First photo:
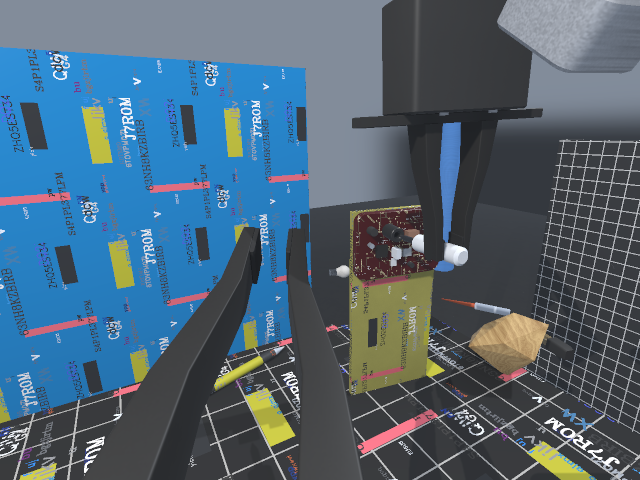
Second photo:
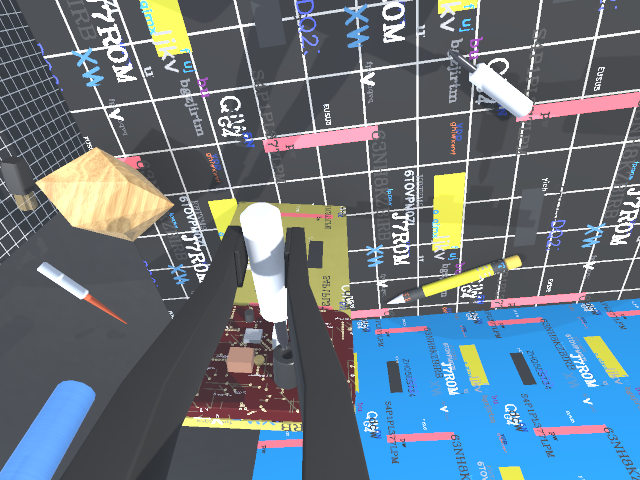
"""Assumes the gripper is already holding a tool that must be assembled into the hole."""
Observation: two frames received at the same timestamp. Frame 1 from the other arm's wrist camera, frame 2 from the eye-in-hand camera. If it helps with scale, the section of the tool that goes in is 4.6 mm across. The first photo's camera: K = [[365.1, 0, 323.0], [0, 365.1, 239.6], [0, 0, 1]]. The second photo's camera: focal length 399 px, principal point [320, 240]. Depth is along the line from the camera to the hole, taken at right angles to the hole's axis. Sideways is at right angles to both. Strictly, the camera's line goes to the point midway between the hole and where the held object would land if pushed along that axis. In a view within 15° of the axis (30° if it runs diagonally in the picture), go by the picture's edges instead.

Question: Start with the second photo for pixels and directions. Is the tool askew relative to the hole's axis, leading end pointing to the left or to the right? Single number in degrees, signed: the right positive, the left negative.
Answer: 6

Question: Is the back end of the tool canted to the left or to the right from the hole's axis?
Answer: Left

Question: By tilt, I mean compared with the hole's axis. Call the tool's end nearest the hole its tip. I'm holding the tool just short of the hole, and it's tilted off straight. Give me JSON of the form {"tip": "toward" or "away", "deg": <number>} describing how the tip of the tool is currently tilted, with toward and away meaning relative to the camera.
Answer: {"tip": "away", "deg": 2}

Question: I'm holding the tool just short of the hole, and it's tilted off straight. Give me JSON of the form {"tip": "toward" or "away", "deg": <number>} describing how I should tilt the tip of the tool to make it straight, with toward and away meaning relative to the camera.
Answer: {"tip": "toward", "deg": 2}

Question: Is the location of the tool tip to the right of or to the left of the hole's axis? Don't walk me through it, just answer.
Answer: Left

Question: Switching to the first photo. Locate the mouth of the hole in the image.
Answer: [397, 235]

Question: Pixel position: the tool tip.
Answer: [399, 236]

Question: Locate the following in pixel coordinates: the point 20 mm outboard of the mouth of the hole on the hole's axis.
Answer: [410, 241]

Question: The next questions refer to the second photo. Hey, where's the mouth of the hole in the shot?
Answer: [287, 352]

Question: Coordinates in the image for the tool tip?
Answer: [284, 349]

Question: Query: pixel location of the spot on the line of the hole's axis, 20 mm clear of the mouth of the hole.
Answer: [286, 318]

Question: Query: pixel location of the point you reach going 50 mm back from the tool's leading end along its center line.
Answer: [267, 257]

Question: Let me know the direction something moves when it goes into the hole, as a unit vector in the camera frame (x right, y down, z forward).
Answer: [-0.04, 0.82, 0.57]

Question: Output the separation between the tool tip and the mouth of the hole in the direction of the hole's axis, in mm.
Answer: 1.3 mm

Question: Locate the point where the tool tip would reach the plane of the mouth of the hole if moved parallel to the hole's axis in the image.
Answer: [285, 351]

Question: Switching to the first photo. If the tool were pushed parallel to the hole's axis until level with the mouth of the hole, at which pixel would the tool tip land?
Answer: [399, 235]
